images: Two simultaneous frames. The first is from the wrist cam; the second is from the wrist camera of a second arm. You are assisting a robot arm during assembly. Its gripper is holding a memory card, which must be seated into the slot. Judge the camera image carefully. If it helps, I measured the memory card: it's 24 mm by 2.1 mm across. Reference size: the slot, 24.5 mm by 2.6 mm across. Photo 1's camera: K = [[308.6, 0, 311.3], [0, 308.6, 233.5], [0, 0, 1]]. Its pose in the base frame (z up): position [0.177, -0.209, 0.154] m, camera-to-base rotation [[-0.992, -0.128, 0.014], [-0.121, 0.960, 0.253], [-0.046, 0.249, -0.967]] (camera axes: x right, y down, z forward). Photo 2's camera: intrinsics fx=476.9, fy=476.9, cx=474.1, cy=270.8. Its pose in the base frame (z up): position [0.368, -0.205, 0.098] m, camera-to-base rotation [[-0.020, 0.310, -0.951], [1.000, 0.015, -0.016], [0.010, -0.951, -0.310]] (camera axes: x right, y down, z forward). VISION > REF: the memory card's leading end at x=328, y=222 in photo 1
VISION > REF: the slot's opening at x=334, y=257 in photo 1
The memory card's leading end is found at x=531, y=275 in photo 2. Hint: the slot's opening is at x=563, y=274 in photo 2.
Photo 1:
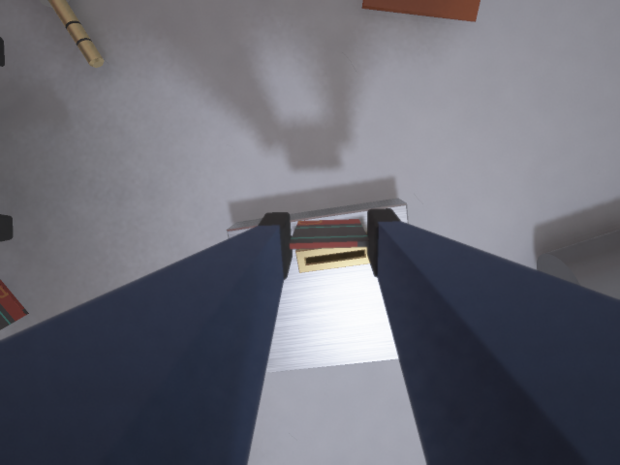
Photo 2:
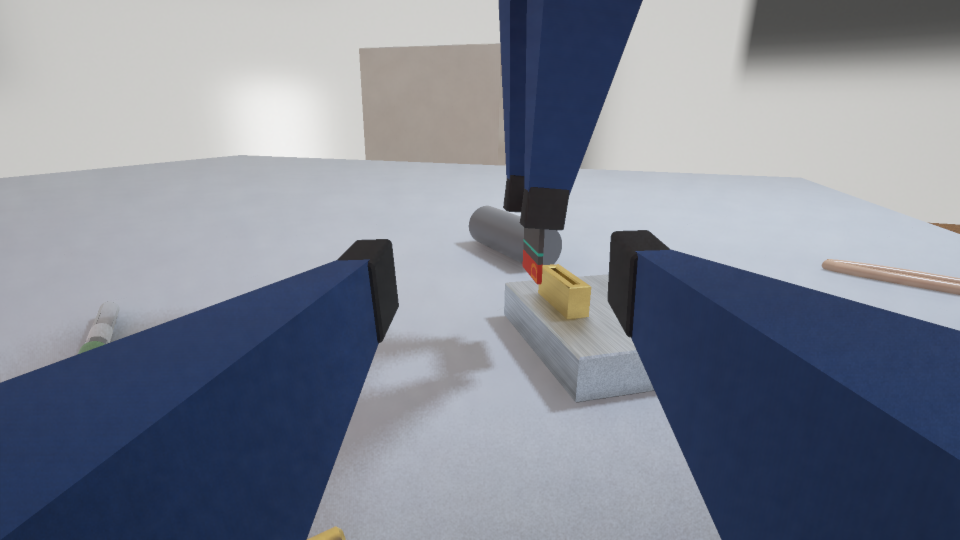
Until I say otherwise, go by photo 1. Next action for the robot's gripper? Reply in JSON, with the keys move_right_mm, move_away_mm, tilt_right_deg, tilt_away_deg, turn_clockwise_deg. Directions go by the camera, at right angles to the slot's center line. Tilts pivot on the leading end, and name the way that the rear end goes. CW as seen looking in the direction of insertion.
{"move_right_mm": 1.7, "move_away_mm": 15.3, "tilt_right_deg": 0, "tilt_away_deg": 0, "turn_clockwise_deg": -7}

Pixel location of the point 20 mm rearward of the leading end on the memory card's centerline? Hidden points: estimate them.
x=328, y=235

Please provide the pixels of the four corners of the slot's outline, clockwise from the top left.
x=305, y=258, x=364, y=250, x=364, y=256, x=306, y=264

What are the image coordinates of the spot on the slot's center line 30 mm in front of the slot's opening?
x=337, y=287

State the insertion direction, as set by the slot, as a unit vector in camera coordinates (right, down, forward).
[0.05, -0.25, 0.97]

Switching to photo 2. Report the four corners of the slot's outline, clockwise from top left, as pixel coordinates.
x=550, y=266, x=555, y=266, x=579, y=283, x=573, y=284

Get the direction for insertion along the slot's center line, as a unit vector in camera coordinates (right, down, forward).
[-0.01, 0.95, 0.31]

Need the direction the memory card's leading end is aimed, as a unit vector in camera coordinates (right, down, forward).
[-0.01, 0.95, 0.31]

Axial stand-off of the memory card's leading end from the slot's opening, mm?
1.2 mm

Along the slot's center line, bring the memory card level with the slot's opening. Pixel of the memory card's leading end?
x=531, y=277

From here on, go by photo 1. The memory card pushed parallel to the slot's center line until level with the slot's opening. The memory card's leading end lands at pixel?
x=328, y=221
